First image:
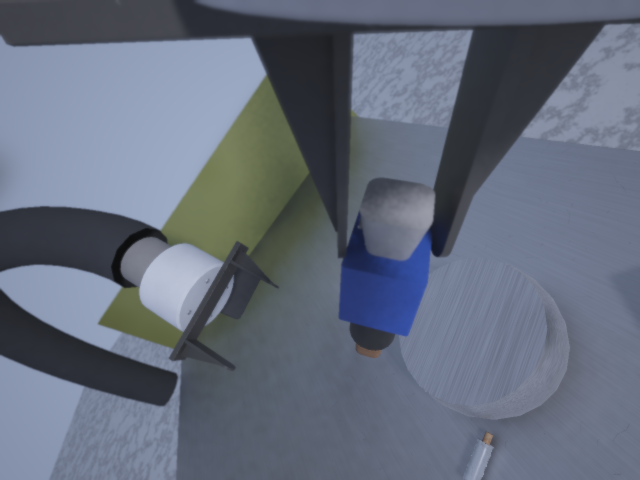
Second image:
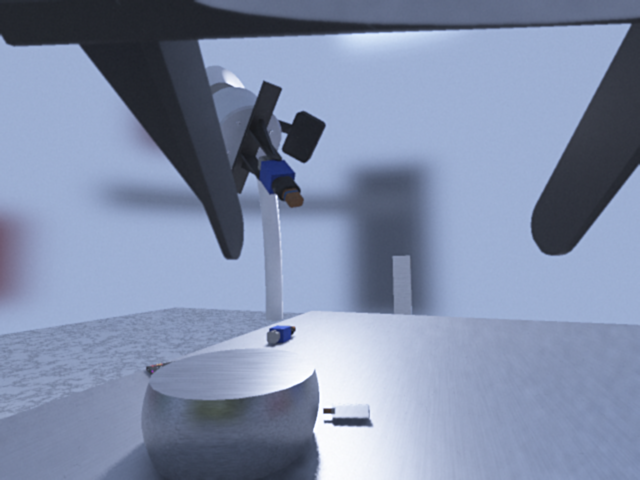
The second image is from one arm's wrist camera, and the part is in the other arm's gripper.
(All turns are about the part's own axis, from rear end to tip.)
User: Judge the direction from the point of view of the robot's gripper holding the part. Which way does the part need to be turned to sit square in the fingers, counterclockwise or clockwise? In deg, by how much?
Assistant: Counterclockwise, 16 degrees
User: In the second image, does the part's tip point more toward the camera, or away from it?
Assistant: Toward
